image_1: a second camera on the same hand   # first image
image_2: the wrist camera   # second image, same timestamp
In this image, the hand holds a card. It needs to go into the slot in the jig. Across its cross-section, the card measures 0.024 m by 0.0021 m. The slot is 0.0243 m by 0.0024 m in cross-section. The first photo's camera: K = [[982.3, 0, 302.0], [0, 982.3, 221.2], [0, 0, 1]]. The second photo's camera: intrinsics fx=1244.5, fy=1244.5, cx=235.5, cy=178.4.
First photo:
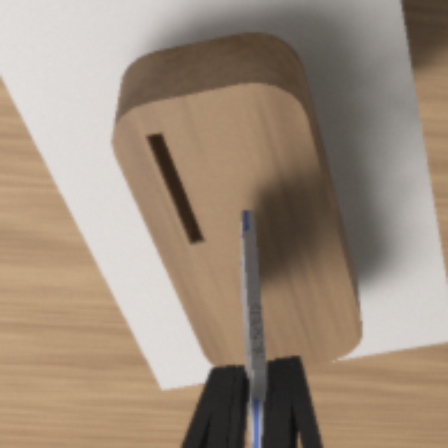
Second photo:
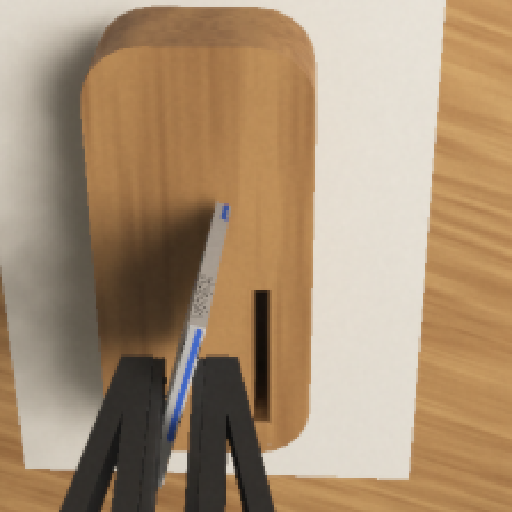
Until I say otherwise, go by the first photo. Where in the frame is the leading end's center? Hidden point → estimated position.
(247, 257)
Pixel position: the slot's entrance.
(177, 191)
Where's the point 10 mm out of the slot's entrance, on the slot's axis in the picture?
(174, 233)
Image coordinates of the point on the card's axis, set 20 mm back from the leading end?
(254, 351)
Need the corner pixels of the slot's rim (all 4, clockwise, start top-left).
(147, 136), (161, 133), (204, 241), (191, 243)
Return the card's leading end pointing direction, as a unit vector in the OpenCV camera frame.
[-0.09, -0.72, 0.69]
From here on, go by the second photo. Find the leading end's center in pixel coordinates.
(204, 276)
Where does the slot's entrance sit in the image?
(260, 359)
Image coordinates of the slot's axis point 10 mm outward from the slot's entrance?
(258, 402)
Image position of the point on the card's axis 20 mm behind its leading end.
(186, 354)
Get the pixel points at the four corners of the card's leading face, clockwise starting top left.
(216, 201), (231, 205), (192, 346), (178, 343)
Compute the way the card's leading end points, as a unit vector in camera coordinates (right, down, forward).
[0.09, -0.42, 0.90]
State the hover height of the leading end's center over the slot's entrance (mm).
2 mm
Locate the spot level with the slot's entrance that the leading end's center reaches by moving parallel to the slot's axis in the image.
(205, 268)
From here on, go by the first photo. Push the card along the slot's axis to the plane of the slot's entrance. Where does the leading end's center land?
(247, 249)
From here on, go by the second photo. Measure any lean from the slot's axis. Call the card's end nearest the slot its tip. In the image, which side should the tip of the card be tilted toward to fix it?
Left
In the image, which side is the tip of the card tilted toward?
Right
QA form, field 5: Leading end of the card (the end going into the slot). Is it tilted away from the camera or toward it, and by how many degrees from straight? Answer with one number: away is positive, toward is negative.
4°
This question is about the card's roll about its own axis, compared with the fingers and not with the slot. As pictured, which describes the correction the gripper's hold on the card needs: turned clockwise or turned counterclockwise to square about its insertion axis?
It needs to be turned counterclockwise.
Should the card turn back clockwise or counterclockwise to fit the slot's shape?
counterclockwise
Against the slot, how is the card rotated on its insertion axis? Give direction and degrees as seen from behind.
Clockwise 14°
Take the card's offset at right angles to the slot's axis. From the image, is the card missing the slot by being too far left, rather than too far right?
Yes
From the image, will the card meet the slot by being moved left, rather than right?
No
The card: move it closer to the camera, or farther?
Farther
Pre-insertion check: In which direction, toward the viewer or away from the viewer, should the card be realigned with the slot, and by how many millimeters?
Away from the viewer, 15 mm
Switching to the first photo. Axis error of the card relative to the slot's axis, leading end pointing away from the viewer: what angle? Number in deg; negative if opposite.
-3
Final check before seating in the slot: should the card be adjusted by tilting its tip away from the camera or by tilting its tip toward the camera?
It should be adjusted by tilting its tip 3° away from the camera.
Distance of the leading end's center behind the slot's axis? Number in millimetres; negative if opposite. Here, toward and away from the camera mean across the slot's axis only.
+13
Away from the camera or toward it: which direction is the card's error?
Away from the camera.
